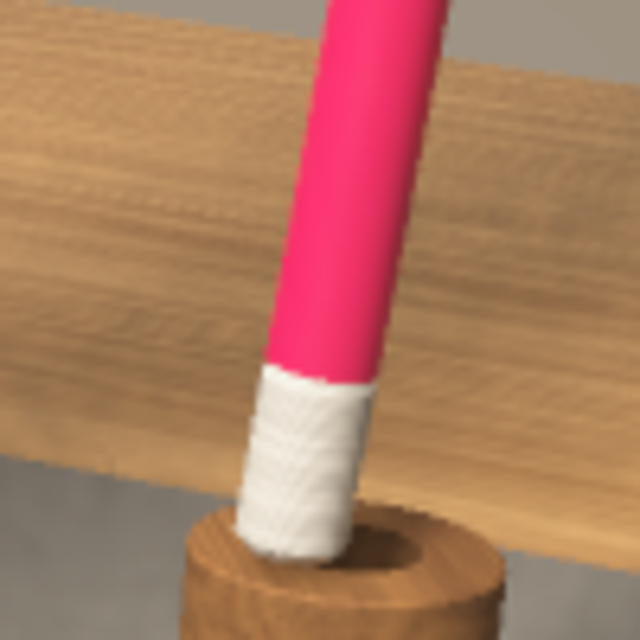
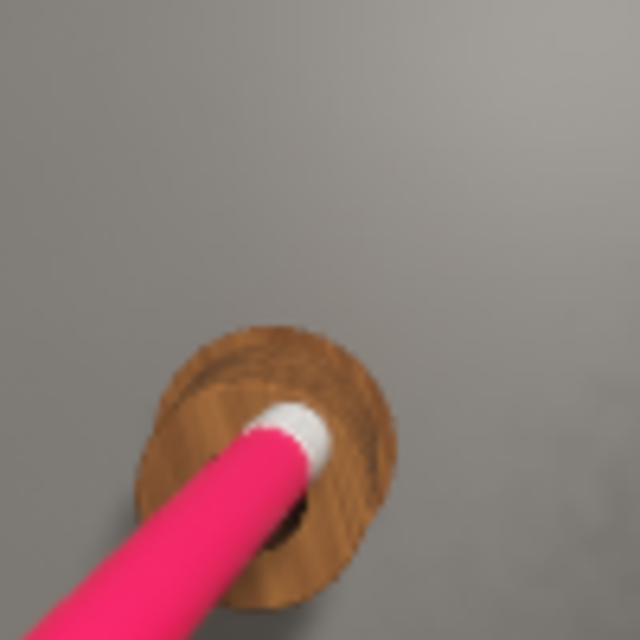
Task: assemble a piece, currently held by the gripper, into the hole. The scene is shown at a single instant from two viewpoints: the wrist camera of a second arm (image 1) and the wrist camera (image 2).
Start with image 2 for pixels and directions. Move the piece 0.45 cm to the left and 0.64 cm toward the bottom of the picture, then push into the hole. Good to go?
No. Tilt the piece's rear end 5° to the right, pivoting on its leading end. Then make that move, and guide it straight in.
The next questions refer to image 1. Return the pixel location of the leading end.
[288, 548]
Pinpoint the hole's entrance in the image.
[347, 546]
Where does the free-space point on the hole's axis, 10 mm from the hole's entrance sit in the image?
[358, 423]
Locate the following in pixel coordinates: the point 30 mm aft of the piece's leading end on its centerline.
[359, 161]
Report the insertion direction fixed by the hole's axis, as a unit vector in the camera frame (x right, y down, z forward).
[-0.07, 0.95, 0.29]
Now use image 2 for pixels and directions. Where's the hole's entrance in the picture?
[251, 498]
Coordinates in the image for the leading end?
[291, 442]
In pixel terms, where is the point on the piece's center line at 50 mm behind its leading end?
[192, 549]
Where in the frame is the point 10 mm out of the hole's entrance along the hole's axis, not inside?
[242, 518]
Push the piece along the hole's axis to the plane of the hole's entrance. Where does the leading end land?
[292, 439]
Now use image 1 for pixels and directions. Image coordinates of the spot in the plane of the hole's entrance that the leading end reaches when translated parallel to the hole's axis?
[286, 568]
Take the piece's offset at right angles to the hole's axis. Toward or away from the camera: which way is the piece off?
Toward the camera
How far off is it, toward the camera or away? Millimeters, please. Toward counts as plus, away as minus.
+6.4 mm
